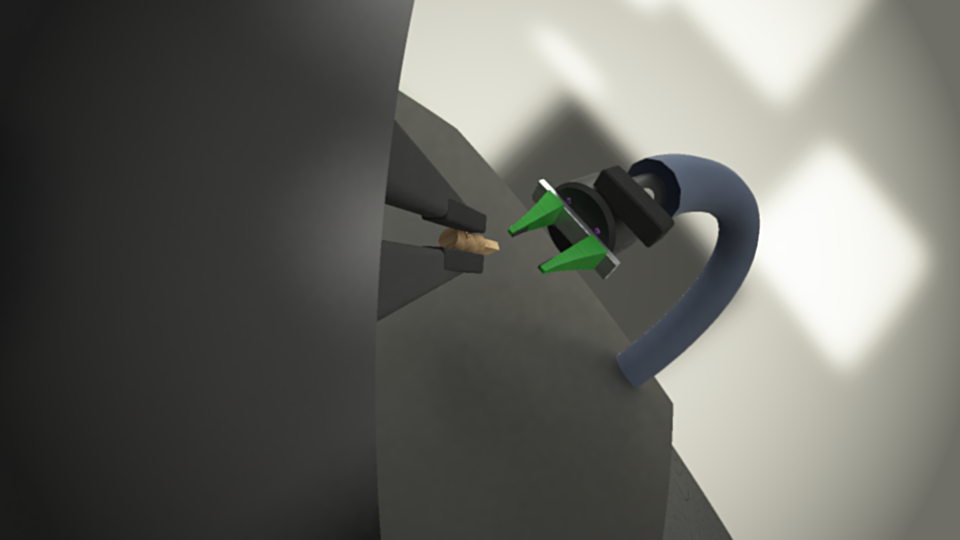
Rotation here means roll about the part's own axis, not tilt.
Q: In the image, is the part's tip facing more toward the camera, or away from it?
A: Away

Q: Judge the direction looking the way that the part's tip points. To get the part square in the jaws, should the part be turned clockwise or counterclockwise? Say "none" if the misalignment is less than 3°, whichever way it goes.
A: Clockwise

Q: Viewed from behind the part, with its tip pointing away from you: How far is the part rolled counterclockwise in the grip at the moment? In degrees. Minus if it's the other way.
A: 23

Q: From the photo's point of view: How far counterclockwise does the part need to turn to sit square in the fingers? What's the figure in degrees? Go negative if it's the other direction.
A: -23

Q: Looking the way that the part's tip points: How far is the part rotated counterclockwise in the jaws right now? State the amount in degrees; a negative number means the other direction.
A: 23
